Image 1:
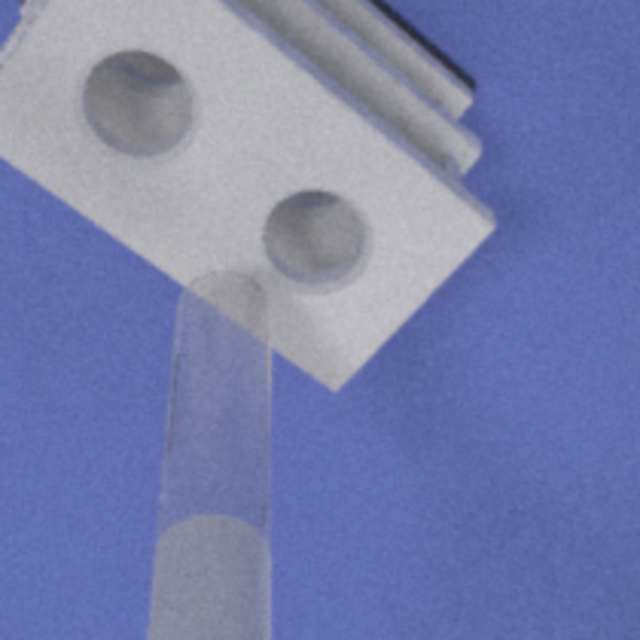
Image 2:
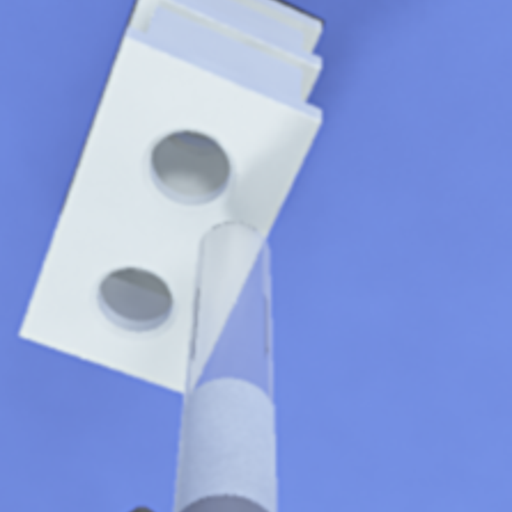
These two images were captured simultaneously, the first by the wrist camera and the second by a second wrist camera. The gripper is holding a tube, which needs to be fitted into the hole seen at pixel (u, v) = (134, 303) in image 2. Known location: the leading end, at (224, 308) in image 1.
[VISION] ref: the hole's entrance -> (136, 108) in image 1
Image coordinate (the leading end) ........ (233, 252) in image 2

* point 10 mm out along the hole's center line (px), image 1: (128, 137)
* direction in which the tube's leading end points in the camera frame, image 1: [-0.05, -0.69, 0.72]
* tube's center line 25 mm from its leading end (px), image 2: (231, 319)
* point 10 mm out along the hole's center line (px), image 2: (128, 330)
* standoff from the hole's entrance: 10.8 mm
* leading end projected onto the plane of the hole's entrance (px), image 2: (236, 225)
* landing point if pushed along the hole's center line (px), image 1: (228, 273)

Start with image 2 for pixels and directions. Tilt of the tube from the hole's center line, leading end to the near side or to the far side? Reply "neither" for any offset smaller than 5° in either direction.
neither

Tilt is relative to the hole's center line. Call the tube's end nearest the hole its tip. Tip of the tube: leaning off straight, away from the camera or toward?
Away

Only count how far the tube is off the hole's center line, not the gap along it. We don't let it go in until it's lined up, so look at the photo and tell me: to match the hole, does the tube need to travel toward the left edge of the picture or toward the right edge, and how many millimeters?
Toward the left edge, 16.9 mm

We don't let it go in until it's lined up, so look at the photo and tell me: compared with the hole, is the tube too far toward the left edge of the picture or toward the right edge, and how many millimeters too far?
Toward the right edge, 16.9 mm

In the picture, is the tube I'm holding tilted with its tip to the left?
Yes

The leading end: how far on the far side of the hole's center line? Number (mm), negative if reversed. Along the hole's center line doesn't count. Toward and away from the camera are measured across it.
-22.3

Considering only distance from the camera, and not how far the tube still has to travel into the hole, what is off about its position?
It is too close to the camera
